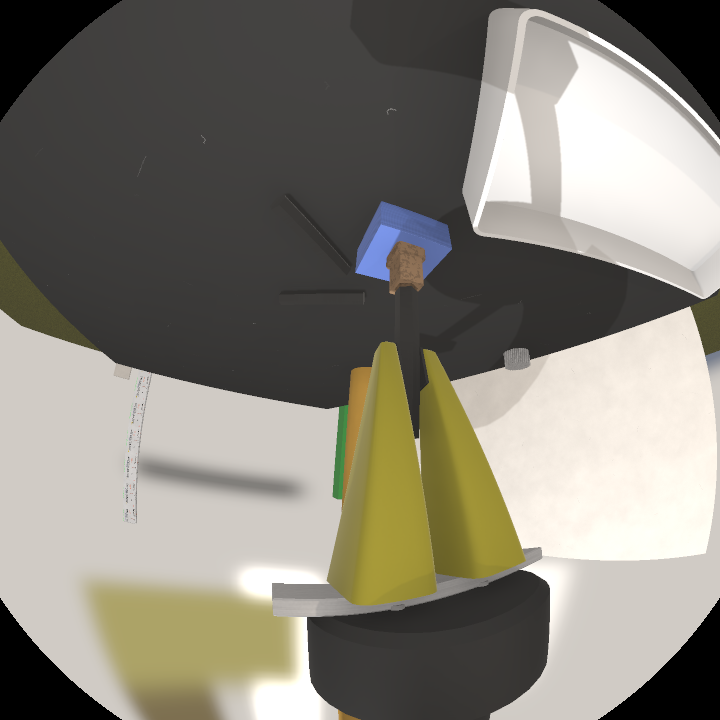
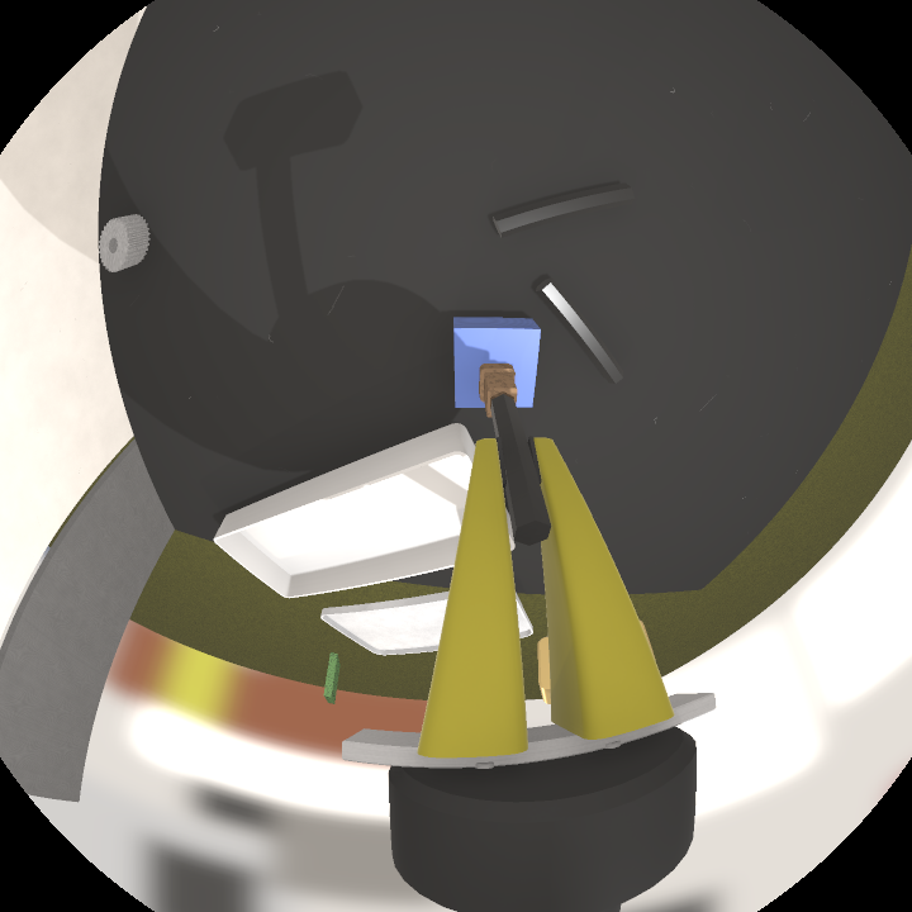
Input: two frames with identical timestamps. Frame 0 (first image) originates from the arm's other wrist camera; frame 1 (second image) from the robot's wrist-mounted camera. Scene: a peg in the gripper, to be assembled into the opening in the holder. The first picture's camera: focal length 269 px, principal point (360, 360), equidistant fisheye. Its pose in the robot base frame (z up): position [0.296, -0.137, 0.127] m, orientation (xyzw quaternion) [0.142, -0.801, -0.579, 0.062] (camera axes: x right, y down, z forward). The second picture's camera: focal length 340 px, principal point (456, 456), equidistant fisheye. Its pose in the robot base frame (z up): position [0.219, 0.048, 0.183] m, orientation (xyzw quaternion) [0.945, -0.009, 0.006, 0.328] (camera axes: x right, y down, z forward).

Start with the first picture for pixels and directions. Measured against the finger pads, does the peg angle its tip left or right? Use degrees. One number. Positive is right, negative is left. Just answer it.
0
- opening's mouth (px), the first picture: (406, 288)
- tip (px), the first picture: (406, 291)
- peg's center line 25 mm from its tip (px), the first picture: (406, 334)
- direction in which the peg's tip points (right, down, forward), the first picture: [0.06, -0.94, 0.32]
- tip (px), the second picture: (502, 405)
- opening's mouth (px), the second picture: (501, 403)
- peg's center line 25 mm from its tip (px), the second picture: (510, 436)
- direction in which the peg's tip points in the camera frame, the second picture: [-0.01, -0.62, 0.78]
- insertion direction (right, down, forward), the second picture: [-0.02, -0.62, 0.78]
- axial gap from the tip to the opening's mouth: 1.9 mm
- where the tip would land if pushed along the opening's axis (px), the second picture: (501, 403)
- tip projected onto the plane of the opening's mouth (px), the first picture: (406, 288)
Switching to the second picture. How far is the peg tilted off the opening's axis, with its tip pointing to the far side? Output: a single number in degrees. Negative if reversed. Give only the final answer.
0
